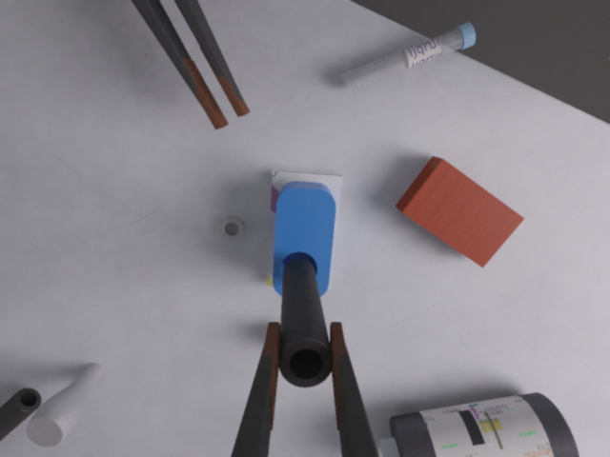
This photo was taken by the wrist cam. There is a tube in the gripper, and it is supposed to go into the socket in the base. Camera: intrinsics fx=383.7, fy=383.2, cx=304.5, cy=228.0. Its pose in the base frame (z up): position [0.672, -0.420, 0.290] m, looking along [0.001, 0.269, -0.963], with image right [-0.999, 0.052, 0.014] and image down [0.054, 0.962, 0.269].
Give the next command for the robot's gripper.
Swing the tube's tail end 4° to the far side, pivoting on its leading end. Then guide it straight in.

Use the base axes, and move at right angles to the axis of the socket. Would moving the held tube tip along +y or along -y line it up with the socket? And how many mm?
0.4 mm -y

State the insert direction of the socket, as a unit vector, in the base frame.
[0.00, 0.00, -1.00]

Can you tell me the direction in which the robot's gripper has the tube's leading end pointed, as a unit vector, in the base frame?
[0.03, 0.06, -1.00]

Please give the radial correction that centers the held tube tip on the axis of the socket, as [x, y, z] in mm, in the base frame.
[0.0, -0.4, 0.0]
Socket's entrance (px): (298, 269)
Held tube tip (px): (298, 273)
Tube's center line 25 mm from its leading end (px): (299, 286)
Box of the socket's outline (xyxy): [280, 251, 317, 286]
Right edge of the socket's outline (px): (317, 269)
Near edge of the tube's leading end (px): (298, 258)
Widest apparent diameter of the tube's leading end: 32 px
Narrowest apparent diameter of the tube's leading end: 30 px
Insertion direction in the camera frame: [-0.01, -0.27, 0.96]
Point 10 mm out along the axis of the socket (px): (298, 274)
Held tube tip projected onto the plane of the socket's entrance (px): (298, 269)
